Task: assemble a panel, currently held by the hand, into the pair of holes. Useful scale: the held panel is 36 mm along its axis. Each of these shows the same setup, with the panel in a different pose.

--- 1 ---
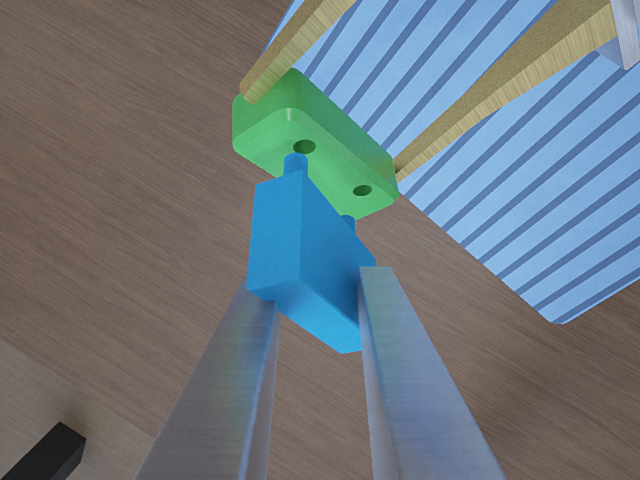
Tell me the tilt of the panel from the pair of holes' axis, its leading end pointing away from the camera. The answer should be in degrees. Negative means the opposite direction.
+4
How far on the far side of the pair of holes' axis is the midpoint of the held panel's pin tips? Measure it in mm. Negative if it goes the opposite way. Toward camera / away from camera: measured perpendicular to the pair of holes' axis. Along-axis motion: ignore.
-6.7
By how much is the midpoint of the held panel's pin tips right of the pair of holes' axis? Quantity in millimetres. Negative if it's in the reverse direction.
-4.2

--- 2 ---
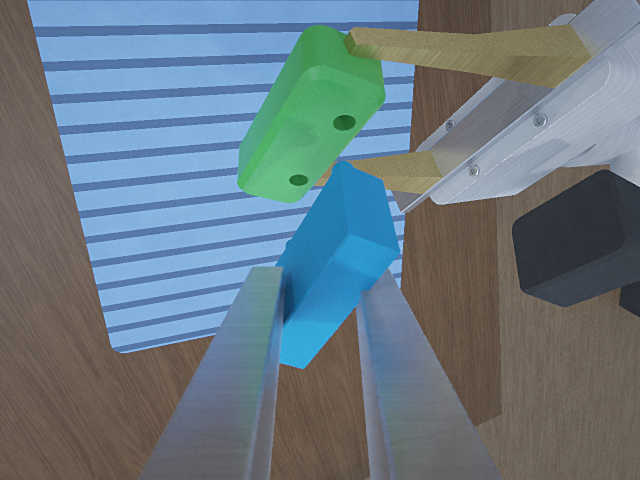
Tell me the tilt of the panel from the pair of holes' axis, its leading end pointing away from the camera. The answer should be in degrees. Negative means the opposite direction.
+21
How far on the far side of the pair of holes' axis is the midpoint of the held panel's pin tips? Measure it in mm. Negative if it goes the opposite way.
+2.3
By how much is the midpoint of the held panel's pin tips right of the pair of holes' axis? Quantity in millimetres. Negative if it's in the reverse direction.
-1.2

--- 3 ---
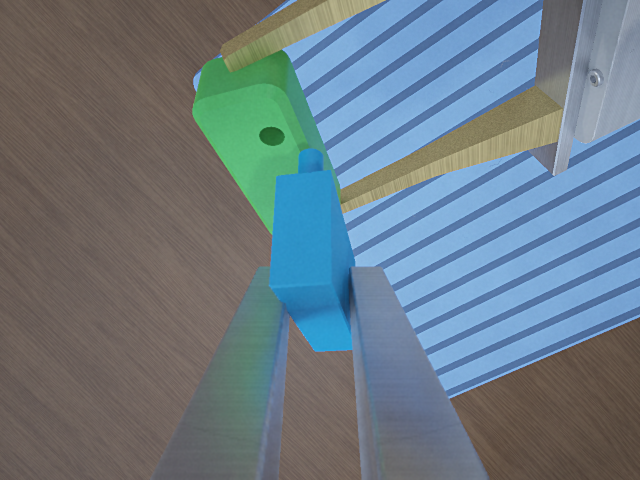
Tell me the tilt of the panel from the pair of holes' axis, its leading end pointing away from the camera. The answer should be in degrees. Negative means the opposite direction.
-5
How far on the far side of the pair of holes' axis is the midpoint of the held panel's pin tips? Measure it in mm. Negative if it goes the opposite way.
+1.4
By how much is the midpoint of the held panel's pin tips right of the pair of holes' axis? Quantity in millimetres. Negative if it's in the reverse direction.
+7.8

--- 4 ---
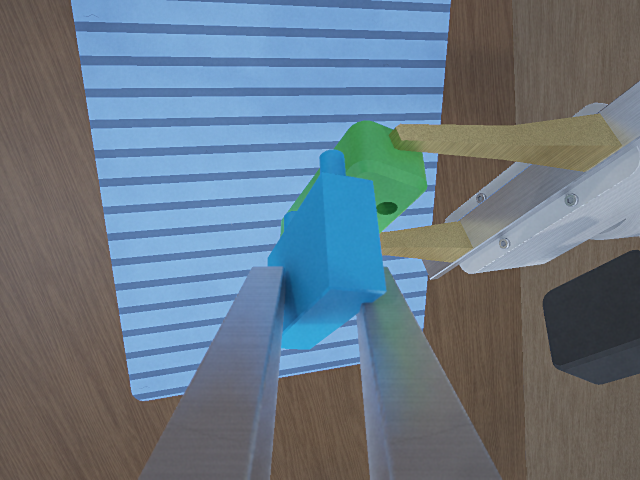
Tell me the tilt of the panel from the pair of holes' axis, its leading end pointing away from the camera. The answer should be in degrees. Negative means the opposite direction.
-6
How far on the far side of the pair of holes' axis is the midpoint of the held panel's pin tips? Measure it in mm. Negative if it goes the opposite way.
-23.5
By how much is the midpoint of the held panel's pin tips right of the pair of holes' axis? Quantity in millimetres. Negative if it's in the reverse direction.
-13.5

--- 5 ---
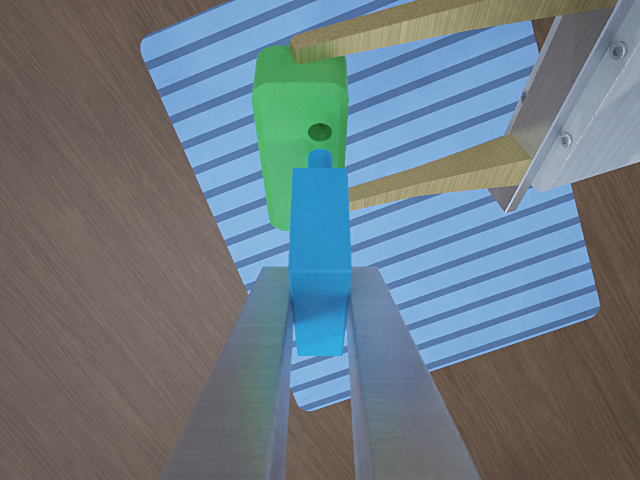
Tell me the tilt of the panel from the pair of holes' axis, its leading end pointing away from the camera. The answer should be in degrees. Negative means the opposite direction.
0
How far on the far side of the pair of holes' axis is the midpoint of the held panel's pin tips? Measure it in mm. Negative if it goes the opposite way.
0.0
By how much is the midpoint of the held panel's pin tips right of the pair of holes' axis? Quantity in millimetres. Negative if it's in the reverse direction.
0.0

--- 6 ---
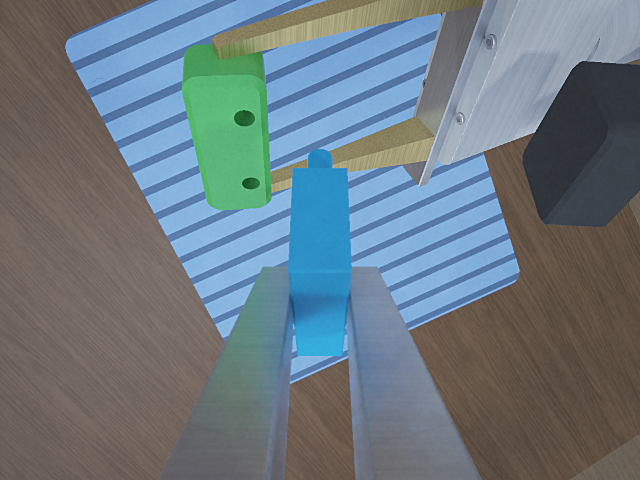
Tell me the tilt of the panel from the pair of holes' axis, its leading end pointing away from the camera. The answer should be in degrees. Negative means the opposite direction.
+1
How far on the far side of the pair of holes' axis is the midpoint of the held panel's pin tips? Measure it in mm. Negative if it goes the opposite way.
-11.0
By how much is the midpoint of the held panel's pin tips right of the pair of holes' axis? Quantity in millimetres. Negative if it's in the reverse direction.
+19.1

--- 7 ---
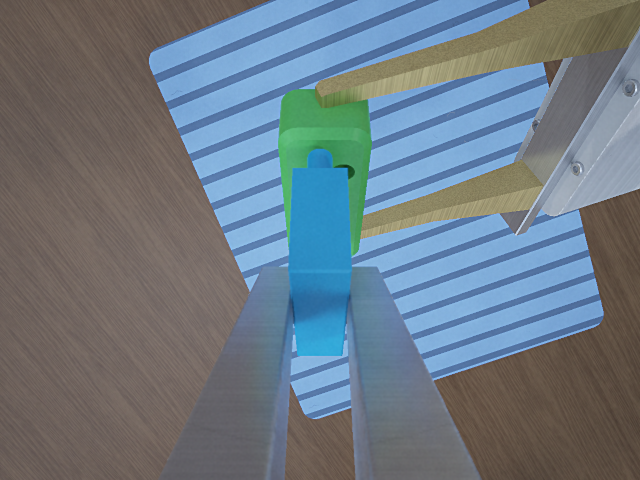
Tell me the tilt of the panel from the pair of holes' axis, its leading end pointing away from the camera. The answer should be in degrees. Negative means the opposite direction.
0
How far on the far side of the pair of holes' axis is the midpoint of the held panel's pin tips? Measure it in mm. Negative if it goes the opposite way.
-8.4
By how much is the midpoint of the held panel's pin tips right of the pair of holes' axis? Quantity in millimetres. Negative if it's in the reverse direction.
-5.6

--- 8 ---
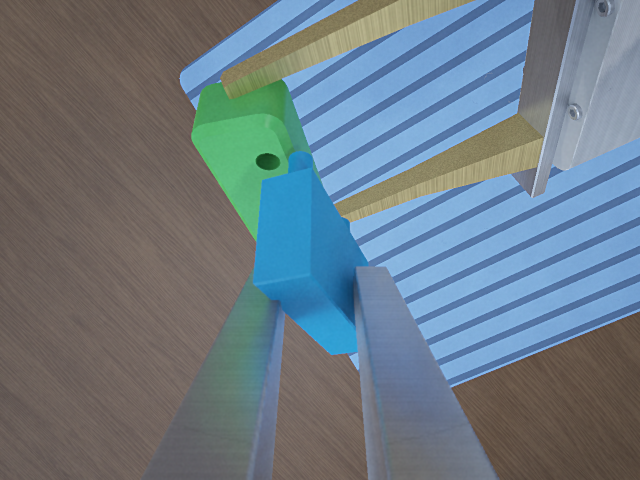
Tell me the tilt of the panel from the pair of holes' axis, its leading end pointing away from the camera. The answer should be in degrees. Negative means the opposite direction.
-1
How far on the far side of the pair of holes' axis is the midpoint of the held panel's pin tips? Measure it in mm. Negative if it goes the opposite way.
-3.7
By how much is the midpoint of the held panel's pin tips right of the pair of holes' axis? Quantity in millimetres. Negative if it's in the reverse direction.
+9.7
